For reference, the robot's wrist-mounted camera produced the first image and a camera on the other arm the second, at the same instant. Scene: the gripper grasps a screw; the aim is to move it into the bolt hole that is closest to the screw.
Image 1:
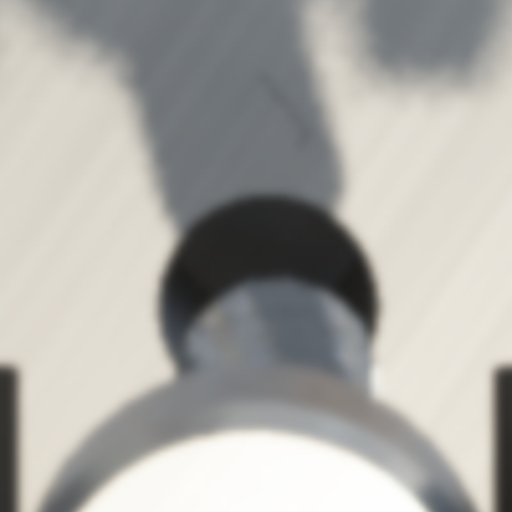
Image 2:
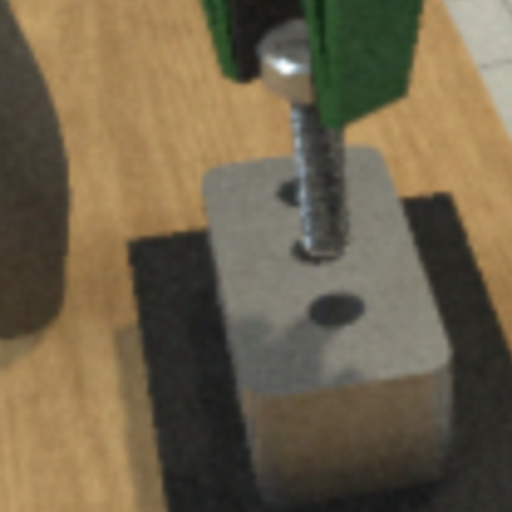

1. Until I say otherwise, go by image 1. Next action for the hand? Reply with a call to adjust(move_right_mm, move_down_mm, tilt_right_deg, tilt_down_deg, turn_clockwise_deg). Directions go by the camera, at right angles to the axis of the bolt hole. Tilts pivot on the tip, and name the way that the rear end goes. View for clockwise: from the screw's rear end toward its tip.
adjust(-0.4, 0.0, 1, 0, 0)
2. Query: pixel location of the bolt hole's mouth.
(268, 307)
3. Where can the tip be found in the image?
(278, 377)
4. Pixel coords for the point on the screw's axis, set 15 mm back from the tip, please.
(269, 479)
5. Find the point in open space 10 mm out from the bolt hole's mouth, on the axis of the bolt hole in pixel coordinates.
(268, 361)
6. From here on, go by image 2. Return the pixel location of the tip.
(327, 242)
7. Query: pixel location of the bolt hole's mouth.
(336, 309)
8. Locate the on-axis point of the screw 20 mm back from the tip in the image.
(318, 134)
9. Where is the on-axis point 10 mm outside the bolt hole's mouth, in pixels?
(331, 258)
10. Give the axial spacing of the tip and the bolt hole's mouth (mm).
13 mm
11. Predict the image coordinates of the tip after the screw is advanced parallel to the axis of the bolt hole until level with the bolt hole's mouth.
(334, 309)
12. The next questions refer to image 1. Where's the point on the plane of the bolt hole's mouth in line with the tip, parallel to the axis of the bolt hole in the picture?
(276, 305)
